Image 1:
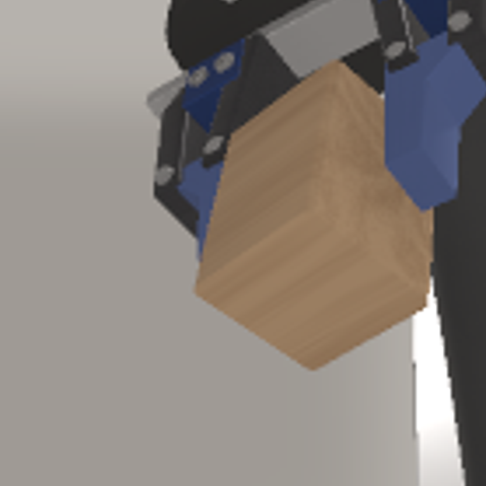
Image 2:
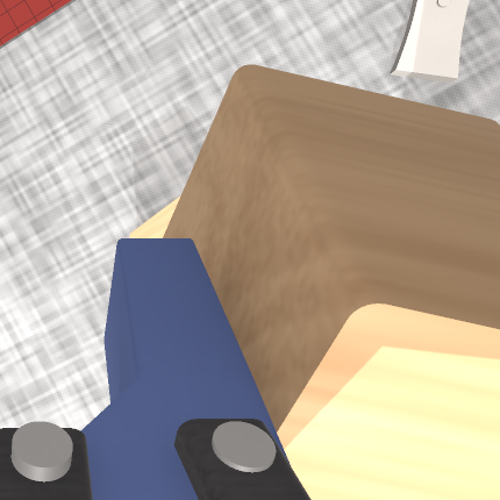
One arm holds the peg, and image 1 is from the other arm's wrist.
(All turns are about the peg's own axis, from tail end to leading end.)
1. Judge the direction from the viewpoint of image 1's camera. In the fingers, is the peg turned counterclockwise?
yes
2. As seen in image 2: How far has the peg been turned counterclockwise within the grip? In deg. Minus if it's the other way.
-11.5
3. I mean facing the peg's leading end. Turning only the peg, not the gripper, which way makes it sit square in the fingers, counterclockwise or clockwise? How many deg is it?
11.5 degrees clockwise
